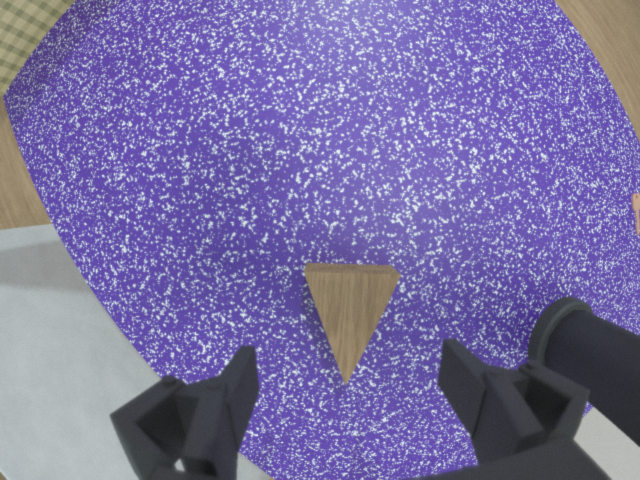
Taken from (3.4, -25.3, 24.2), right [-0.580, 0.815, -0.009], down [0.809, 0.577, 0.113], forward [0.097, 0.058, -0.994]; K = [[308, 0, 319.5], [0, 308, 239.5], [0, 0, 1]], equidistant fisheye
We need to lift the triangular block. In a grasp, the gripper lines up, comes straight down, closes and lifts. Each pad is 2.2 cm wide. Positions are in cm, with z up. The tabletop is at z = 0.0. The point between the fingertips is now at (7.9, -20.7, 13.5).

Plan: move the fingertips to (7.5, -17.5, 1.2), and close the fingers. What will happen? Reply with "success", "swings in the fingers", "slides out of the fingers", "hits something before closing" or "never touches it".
hits something before closing

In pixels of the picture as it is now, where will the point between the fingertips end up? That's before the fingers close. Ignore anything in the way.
(373, 305)

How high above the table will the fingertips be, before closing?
1.2 cm

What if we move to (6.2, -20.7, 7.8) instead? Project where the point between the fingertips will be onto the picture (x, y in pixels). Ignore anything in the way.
(360, 294)

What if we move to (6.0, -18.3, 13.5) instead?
(424, 362)

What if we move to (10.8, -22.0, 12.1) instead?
(285, 383)

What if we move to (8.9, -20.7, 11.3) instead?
(334, 361)

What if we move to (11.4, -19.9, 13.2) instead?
(315, 427)

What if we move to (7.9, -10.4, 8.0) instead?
(463, 394)

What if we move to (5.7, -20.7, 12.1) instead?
(379, 316)

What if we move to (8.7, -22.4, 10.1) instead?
(308, 328)
